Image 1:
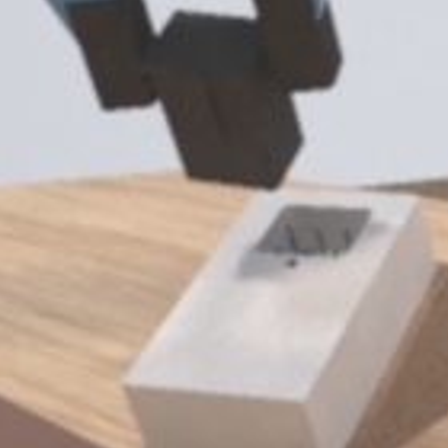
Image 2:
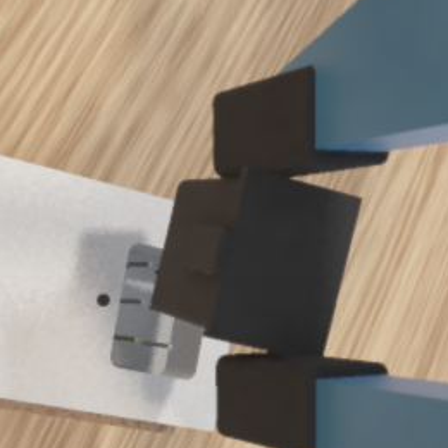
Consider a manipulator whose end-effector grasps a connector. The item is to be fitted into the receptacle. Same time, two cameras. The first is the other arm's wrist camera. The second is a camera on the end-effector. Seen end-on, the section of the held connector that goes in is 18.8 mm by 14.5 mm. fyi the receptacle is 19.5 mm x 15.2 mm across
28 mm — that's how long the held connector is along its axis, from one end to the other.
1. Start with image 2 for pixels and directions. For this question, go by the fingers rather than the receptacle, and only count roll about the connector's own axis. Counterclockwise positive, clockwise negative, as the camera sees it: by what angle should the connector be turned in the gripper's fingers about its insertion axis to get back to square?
13.7°
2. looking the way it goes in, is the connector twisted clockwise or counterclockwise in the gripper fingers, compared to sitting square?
clockwise
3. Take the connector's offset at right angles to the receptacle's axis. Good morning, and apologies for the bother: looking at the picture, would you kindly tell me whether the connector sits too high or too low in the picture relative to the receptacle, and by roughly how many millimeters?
Too high, by 8.6 mm
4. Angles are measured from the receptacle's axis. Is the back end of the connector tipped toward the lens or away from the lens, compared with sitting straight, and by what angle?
Toward the lens, 9.9°
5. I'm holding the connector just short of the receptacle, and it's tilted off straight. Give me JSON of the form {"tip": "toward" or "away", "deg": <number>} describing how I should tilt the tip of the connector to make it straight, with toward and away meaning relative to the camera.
{"tip": "toward", "deg": 9.9}
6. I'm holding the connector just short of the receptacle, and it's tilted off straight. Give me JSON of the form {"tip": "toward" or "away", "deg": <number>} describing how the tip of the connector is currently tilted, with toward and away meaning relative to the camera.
{"tip": "away", "deg": 9.9}
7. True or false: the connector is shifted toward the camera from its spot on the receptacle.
True
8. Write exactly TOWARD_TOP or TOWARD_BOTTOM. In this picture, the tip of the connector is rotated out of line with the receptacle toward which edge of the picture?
TOWARD_TOP
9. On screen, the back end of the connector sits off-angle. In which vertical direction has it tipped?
Down
